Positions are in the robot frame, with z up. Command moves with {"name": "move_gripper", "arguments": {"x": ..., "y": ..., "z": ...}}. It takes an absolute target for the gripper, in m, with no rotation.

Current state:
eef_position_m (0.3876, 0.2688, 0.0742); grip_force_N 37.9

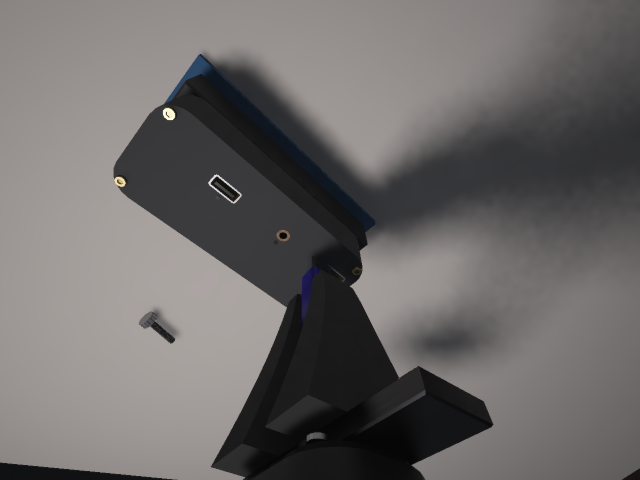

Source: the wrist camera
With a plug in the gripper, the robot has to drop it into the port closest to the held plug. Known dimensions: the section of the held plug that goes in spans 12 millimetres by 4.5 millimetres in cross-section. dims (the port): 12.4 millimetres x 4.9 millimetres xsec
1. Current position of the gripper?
(0.3876, 0.2688, 0.0742)

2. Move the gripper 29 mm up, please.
{"name": "move_gripper", "arguments": {"x": 0.3876, "y": 0.2688, "z": 0.1032}}

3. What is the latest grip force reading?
37.9 N

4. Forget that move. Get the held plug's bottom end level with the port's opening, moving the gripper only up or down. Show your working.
Now at (0.3876, 0.2688, 0.0742)
Move by (0.0000, 0.0000, -0.0015)
x: 0.3876 + 0.0000 = 0.3876
y: 0.2688 + 0.0000 = 0.2688
z: 0.0742 - 0.0015 = 0.0727
So: {"name": "move_gripper", "arguments": {"x": 0.3876, "y": 0.2688, "z": 0.0727}}
